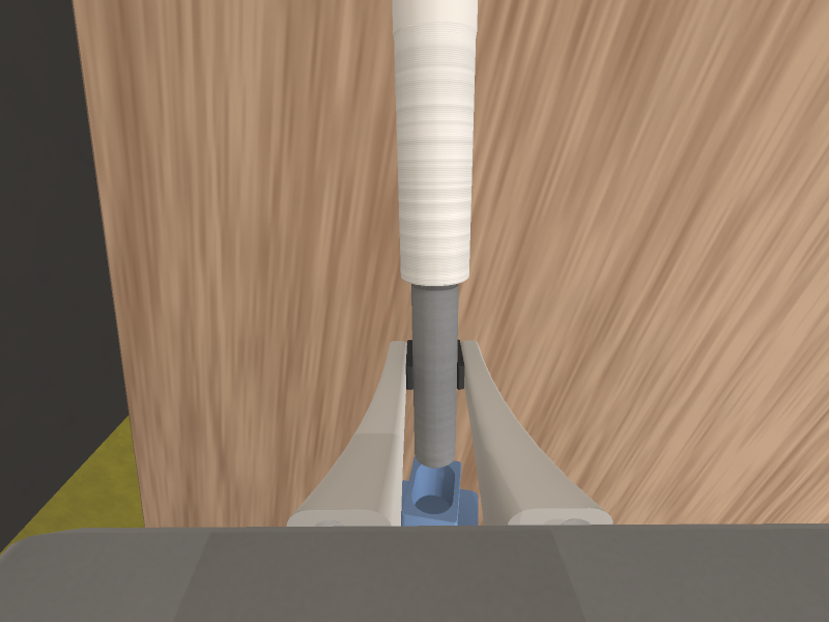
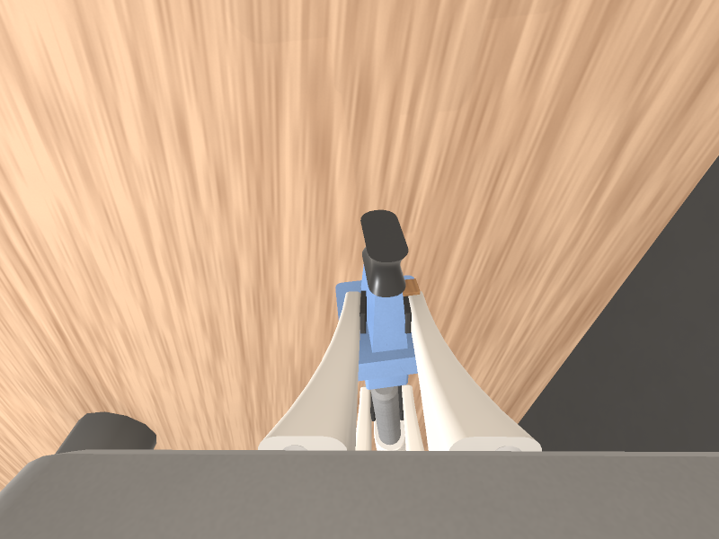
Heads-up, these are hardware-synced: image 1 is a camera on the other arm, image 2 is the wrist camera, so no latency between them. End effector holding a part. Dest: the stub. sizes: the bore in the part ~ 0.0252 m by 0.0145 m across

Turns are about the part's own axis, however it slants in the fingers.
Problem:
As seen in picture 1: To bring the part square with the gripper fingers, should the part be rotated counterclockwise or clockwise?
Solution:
Counterclockwise
